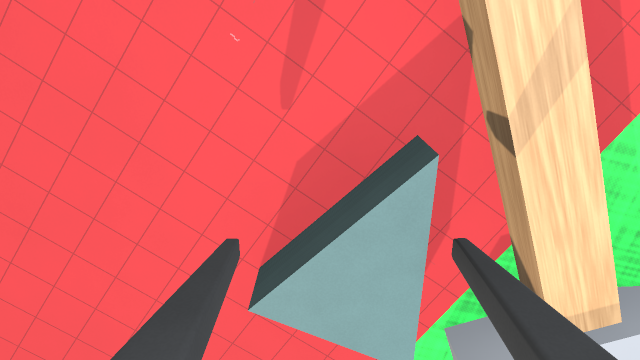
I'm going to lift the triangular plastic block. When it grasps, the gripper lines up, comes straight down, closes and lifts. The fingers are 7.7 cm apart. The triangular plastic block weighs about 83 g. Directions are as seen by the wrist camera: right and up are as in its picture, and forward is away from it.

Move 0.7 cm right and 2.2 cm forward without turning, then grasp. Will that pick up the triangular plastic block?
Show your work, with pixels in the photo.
Open fingertips: (267, 238) and (451, 238)
Their height above the table: 0.9 cm
Way in: clear.
The fingers overlap it by 2.2 cm from their tips.
Width at the pads: 4.5 cm
Once gripped, the pads press on it about 25° from head-on.
Weight: about 83 g
Center of mass: (360, 264), 0.9 cm horizontally from the middle of where it's gripped
The pads can hold that.
Answer: Yes.

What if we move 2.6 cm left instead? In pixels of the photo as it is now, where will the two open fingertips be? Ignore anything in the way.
(168, 247) and (381, 247)

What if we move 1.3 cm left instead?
(203, 247) and (416, 247)
